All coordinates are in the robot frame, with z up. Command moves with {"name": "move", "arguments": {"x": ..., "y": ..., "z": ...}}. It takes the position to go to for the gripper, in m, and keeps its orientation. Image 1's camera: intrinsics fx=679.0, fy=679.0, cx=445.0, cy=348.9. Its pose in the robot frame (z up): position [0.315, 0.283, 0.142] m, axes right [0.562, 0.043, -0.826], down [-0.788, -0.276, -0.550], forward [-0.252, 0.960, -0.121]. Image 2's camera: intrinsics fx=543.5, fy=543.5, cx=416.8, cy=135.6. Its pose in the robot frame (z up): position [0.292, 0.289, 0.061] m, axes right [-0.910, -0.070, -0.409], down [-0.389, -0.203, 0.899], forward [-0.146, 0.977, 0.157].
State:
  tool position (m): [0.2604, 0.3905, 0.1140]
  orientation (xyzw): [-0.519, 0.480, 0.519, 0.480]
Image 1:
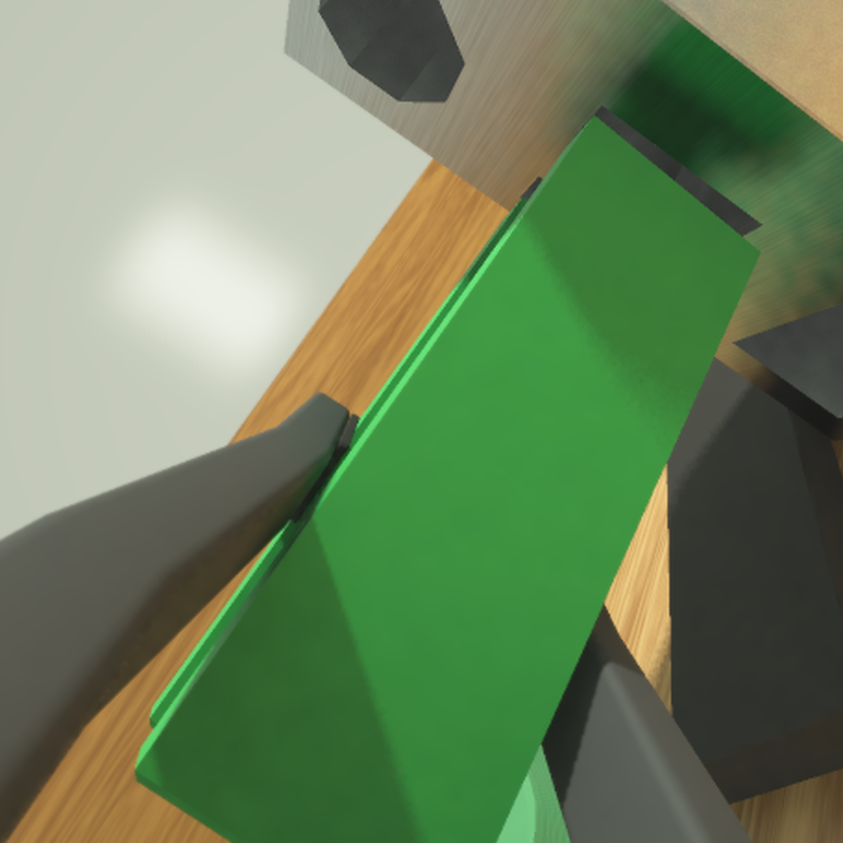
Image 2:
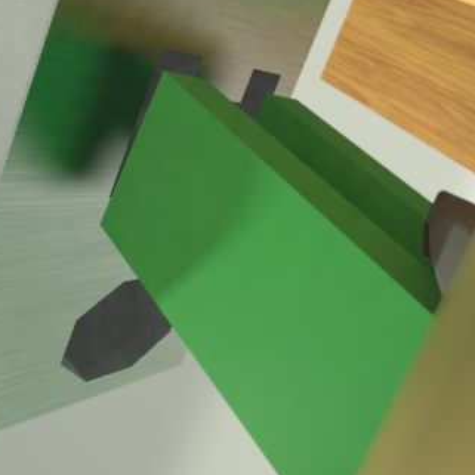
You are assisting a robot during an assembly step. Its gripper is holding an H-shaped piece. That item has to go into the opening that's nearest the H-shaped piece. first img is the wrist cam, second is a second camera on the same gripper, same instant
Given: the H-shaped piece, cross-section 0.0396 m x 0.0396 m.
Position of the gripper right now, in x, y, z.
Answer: [0.2604, 0.3905, 0.1140]
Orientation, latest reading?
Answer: [-0.519, 0.480, 0.519, 0.480]
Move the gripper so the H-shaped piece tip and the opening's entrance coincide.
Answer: {"name": "move", "arguments": {"x": 0.2657, "y": 0.4033, "z": 0.1123}}
